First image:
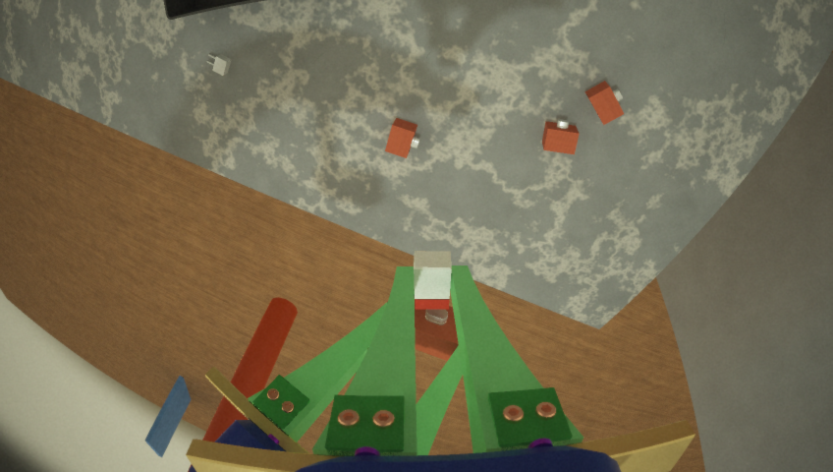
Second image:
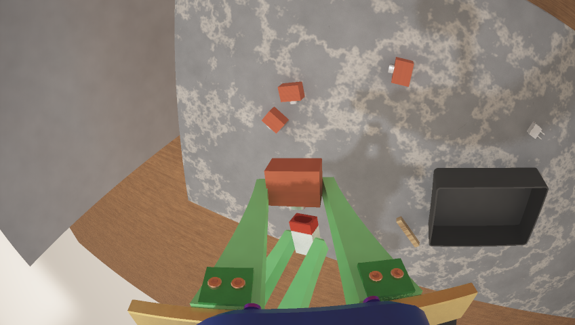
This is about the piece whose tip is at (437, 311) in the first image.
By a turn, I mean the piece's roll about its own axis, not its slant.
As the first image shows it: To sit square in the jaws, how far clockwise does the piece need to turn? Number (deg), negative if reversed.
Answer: +13
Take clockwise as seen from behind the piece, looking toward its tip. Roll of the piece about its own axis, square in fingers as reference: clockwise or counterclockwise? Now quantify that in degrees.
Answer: Clockwise, 13°
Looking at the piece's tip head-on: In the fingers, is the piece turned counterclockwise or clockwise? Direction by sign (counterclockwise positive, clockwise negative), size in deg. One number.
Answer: +13
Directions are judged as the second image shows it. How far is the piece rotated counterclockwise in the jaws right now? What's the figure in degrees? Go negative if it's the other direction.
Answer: -13
